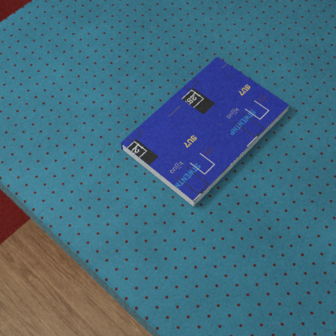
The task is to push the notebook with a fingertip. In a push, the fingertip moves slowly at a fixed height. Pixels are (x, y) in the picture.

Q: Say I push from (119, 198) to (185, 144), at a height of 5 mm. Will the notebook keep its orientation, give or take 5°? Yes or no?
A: Yes

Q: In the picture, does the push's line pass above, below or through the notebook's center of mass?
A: Through it

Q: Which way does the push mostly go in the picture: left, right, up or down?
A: right
